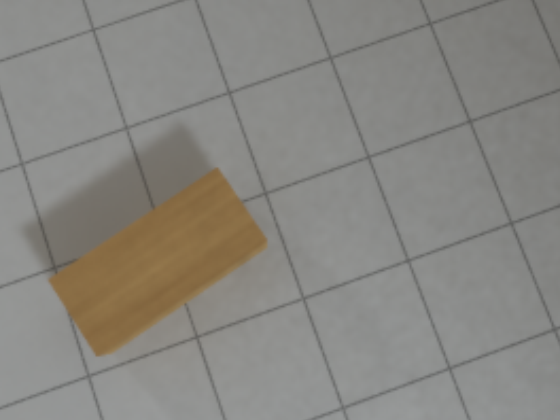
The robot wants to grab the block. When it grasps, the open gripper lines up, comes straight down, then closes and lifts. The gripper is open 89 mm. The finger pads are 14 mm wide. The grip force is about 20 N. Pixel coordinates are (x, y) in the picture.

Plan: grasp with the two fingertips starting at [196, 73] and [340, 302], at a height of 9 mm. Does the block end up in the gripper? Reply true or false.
false
